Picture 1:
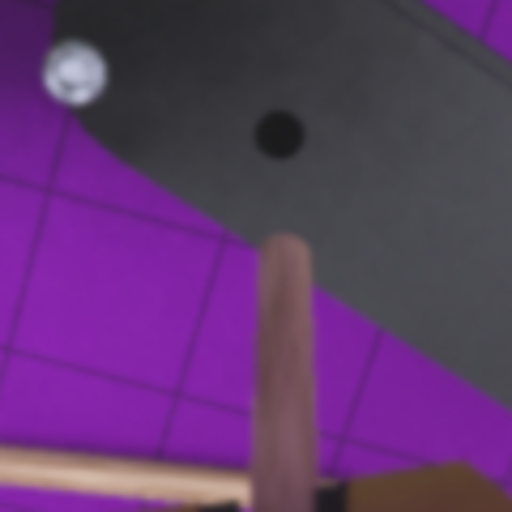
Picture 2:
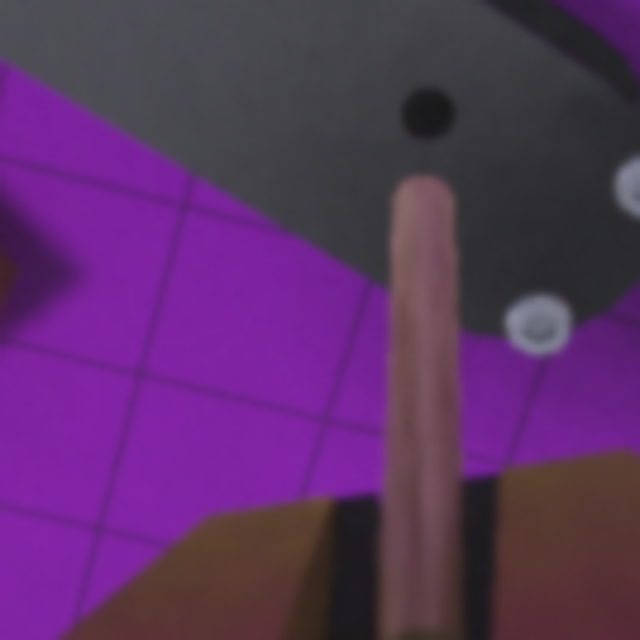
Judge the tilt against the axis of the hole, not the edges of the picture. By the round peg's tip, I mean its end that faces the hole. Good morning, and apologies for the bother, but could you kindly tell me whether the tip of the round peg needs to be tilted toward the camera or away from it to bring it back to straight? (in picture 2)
Toward
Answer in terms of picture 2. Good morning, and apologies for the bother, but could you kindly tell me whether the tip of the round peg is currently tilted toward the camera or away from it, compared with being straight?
Away
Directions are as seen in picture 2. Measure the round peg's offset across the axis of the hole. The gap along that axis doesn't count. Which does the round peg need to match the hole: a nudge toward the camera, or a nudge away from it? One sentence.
It needs a nudge away from the camera.
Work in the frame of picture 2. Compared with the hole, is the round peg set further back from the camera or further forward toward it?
Further forward
